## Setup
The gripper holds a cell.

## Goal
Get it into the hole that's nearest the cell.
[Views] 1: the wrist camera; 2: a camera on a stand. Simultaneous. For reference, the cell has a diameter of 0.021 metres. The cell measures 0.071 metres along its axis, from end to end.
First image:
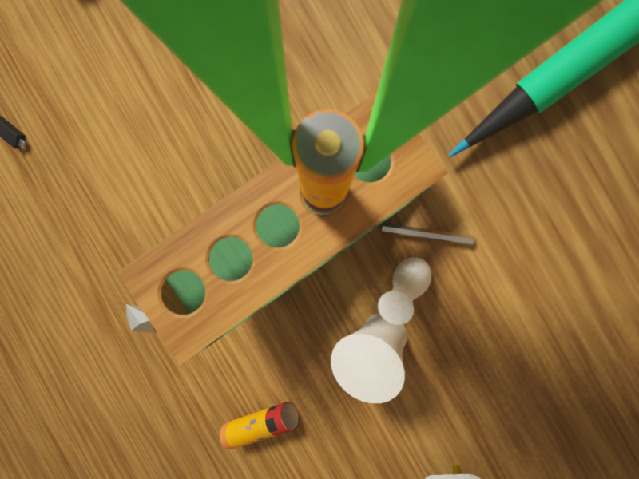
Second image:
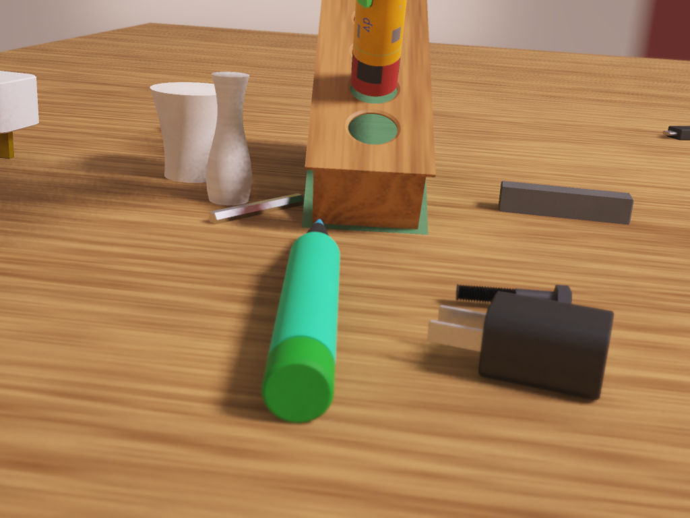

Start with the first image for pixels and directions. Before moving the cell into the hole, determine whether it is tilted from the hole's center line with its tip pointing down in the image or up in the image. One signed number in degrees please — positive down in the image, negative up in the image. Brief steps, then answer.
Tip at [324, 191]
50 mm back along its center line: [326, 162]
If it were straight, that would be at [326, 162]
The difference has a component of 0.0 px up in the image
At about 2.84 px/mm, that's 0.0 / 2.84 = 0.0 mm
Its rear end leans asin(0.0 / 50) = 0° that way
So: 0
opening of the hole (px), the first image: [323, 193]
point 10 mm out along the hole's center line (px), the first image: [324, 188]
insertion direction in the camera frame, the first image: [0.00, 0.07, 1.00]
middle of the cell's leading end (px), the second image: [374, 82]
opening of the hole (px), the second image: [373, 87]
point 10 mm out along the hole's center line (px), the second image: [375, 69]
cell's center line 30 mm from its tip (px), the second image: [379, 24]
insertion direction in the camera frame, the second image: [-0.05, 0.67, 0.75]
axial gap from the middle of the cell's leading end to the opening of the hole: 2.7 mm
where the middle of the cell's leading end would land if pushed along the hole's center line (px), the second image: [373, 87]
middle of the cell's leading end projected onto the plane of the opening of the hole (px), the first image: [324, 193]
